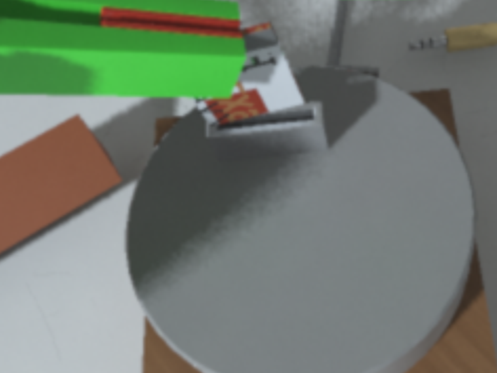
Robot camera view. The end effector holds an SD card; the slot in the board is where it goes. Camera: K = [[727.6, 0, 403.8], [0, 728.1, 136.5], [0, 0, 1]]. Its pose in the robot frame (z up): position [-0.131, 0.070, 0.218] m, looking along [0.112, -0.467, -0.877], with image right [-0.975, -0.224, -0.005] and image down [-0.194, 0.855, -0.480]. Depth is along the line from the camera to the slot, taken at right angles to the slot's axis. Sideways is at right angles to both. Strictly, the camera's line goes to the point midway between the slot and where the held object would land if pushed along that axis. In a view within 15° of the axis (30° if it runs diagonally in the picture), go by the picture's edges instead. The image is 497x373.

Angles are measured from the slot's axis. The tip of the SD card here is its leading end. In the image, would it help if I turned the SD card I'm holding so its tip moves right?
No

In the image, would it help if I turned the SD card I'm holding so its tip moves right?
No

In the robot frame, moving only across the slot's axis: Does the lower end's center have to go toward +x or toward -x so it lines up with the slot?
-x

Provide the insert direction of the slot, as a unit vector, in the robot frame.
[0.00, 0.00, -1.00]

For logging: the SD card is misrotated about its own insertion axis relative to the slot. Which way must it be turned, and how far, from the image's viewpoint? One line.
clockwise 6 degrees

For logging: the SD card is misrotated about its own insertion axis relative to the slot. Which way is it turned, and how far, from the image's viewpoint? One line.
counterclockwise 6 degrees

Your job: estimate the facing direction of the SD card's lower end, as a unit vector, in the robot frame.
[-0.08, -0.04, -1.00]

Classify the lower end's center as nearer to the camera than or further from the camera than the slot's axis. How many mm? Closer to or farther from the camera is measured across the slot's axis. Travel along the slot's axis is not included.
further, 1.3 mm

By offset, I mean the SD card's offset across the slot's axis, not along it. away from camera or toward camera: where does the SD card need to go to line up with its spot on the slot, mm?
toward camera, 1.3 mm

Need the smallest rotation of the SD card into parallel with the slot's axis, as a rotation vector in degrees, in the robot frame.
[2, -5, 0]
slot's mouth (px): [264, 118]
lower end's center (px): [257, 111]
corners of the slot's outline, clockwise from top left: [215, 118], [313, 108], [314, 118], [215, 129]
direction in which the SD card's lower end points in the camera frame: [0.10, 0.46, 0.88]
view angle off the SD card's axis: 34 degrees
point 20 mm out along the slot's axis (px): [249, 75]
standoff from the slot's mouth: 2.2 mm
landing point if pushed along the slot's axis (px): [259, 116]
